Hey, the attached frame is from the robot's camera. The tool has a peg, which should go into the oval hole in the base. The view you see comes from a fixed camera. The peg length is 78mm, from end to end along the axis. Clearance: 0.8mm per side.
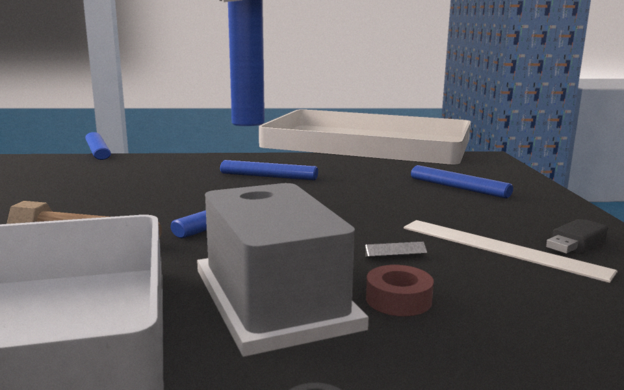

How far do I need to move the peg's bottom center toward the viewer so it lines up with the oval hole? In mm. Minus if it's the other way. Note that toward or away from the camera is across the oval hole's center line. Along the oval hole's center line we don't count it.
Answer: -2

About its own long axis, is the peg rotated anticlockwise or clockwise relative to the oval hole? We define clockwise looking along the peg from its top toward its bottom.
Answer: clockwise

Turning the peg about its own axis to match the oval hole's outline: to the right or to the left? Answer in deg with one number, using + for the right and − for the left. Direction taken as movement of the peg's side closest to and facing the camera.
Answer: 11

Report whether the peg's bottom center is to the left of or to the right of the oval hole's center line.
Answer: left

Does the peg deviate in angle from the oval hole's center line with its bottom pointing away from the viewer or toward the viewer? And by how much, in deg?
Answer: 0°
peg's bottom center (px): (248, 124)
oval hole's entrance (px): (256, 195)
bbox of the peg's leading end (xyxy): [233, 122, 262, 126]
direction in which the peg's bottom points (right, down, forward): [-0.01, 0.96, 0.30]
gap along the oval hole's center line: 34 mm
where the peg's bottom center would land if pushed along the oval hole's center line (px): (249, 196)
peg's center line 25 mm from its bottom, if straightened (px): (247, 68)
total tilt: 0°
